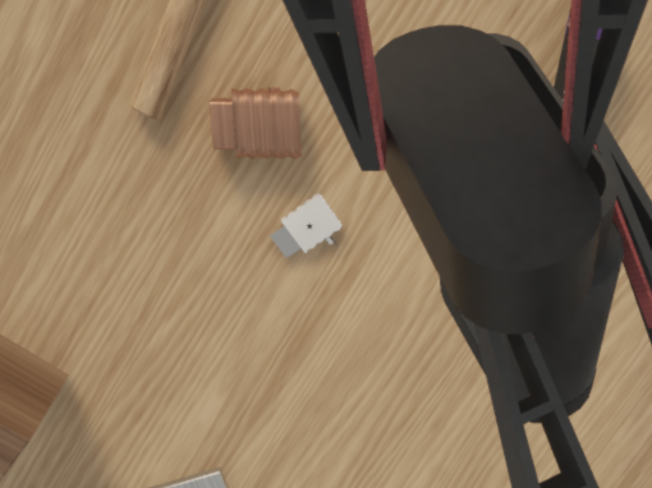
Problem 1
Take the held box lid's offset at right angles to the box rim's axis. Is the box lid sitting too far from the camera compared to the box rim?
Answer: No
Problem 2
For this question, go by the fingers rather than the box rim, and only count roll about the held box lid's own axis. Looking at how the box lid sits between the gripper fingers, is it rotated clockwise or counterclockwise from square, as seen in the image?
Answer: Counterclockwise
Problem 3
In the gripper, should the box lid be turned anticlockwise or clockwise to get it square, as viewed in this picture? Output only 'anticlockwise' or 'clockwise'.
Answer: clockwise
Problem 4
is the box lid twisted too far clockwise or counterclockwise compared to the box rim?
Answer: clockwise
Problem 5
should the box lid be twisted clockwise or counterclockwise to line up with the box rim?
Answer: counterclockwise
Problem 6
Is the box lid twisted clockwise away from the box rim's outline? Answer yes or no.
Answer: Yes
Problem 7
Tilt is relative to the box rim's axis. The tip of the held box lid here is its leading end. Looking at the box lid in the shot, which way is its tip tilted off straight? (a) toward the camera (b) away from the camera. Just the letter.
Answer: a
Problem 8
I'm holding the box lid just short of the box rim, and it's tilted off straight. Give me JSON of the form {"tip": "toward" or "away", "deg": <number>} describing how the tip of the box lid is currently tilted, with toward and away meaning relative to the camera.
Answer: {"tip": "toward", "deg": 5}
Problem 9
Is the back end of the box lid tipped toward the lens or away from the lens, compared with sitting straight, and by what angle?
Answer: Away from the lens, 5°
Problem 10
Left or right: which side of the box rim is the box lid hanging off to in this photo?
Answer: left
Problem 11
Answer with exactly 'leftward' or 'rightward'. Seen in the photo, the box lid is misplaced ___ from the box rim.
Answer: leftward
